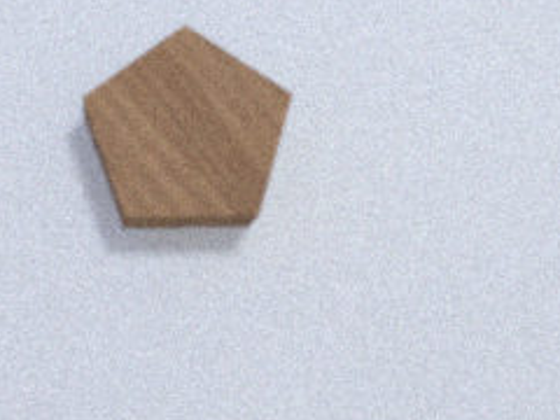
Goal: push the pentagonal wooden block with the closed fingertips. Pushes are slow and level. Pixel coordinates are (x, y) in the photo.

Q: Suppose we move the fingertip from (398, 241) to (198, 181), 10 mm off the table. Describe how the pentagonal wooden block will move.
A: It slides, and turns clockwise by about 25° (seen from above).
